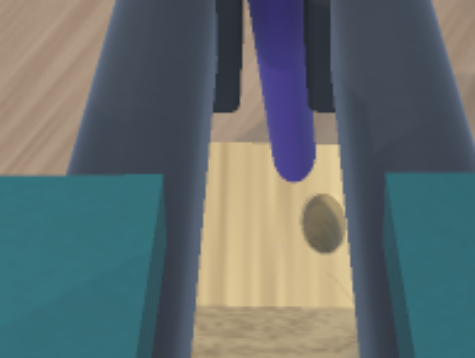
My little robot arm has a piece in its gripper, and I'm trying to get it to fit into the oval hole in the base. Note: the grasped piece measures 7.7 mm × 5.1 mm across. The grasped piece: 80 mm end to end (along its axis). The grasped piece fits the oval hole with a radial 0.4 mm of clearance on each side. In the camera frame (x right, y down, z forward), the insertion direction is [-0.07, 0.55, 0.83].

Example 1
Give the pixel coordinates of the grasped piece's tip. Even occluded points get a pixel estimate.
[294, 153]

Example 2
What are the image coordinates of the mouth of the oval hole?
[324, 221]

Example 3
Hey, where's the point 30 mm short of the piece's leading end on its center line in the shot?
[279, 26]

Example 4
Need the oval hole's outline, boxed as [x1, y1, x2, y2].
[303, 192, 346, 251]

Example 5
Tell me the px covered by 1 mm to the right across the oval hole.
7.4

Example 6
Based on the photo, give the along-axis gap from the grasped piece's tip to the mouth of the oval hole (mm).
25.2 mm

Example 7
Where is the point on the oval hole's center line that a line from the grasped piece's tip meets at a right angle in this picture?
[347, 145]

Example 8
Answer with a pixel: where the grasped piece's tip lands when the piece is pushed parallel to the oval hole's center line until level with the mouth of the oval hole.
[278, 228]

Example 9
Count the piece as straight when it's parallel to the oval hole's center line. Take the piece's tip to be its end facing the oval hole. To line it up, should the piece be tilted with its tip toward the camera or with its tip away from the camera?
Tilt it 2° with its tip toward the camera.

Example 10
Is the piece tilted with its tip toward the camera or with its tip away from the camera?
It's tilted 2° with its tip away from the camera.

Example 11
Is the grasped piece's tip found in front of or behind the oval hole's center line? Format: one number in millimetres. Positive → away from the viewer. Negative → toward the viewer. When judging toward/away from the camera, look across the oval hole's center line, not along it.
-2.7

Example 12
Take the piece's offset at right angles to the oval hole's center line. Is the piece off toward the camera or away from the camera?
toward the camera

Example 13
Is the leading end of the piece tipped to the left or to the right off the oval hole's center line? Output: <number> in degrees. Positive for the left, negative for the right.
-7
